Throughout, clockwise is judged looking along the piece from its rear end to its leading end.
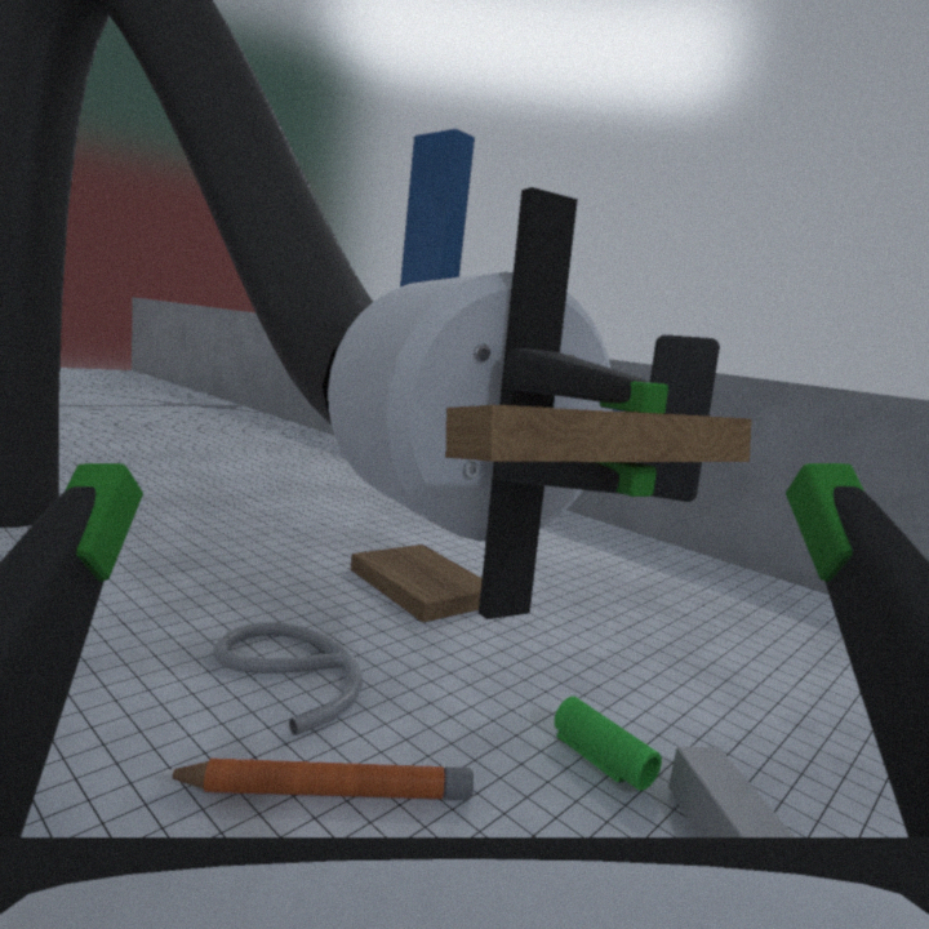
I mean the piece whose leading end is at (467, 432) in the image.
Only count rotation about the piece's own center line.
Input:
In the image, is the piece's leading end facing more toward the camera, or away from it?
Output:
Toward

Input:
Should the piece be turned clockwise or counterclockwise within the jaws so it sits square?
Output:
Counterclockwise

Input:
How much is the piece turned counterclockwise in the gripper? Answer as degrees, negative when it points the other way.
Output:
-8
